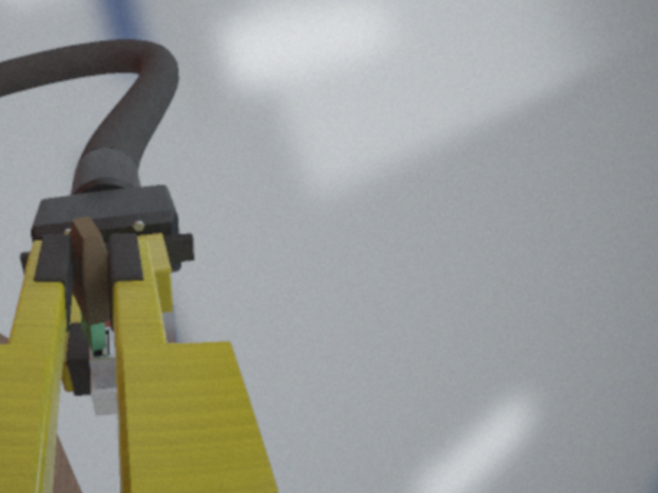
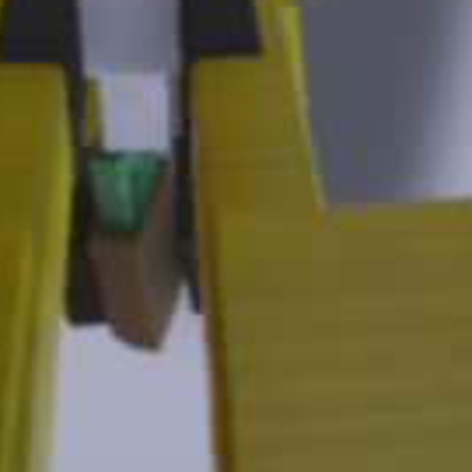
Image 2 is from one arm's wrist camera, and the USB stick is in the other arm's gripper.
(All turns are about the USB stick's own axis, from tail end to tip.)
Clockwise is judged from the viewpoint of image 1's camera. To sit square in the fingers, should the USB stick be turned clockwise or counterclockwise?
clockwise
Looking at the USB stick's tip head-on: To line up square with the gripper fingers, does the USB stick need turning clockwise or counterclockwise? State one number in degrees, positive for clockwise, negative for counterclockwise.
-17.0
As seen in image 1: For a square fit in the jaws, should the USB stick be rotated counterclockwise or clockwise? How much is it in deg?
clockwise, 17.0°
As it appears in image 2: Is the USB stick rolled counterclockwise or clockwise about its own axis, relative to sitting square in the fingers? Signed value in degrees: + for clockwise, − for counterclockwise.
17.0
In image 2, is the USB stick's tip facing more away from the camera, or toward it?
toward
